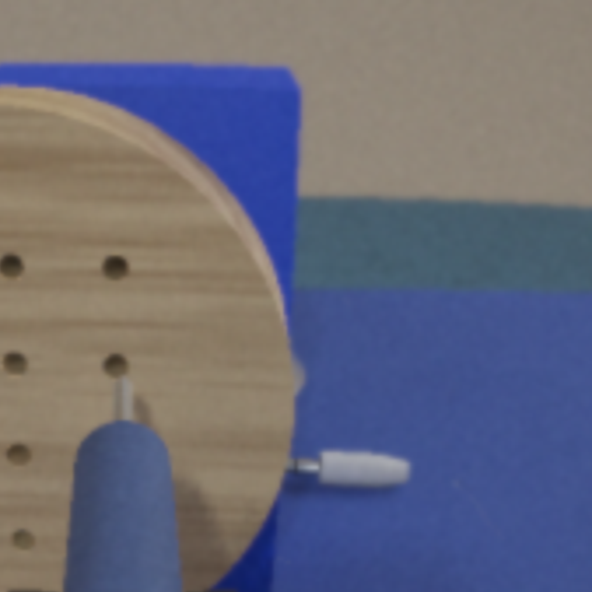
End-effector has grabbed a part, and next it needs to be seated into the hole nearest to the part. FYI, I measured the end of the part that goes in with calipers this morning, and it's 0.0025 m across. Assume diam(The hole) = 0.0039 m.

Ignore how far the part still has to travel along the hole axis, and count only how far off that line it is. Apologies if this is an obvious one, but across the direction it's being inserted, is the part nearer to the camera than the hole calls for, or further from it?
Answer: nearer
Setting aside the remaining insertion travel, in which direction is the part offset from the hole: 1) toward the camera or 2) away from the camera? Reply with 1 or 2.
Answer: 1
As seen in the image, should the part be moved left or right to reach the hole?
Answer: Left
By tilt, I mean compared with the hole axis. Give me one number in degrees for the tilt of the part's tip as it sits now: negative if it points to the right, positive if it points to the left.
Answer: +5°
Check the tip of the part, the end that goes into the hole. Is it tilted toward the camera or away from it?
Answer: Away from it
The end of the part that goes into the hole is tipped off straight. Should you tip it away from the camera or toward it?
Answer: toward
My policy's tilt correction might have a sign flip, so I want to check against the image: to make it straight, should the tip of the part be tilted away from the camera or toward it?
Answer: The tip should be tilted toward the camera.
